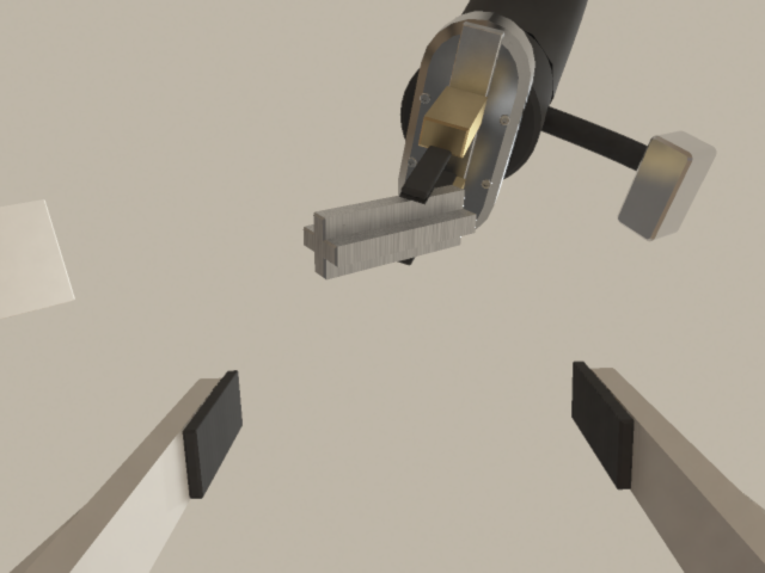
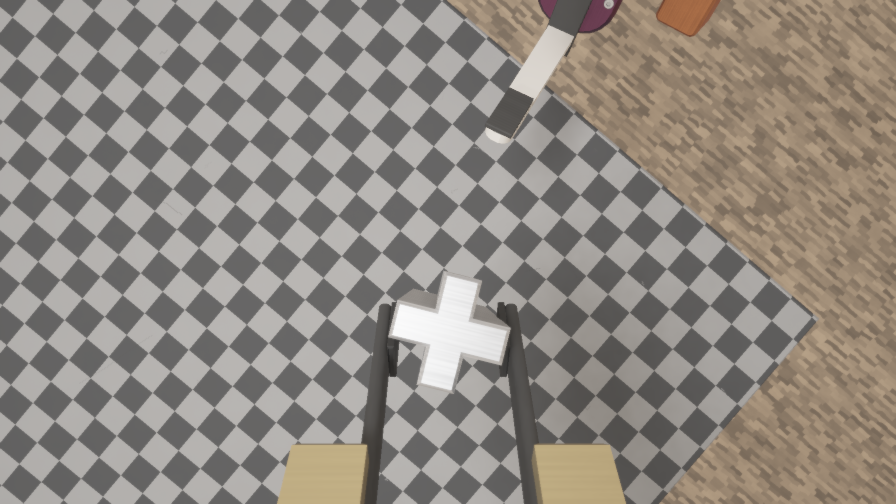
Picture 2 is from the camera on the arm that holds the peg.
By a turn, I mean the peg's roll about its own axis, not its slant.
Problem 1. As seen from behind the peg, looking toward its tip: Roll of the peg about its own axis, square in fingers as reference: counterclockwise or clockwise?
clockwise

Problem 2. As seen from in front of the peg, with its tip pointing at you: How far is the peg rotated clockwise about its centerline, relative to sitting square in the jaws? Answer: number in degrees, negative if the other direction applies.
-14.0

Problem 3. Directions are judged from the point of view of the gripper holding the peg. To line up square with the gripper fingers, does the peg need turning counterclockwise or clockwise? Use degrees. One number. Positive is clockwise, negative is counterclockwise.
-14.0
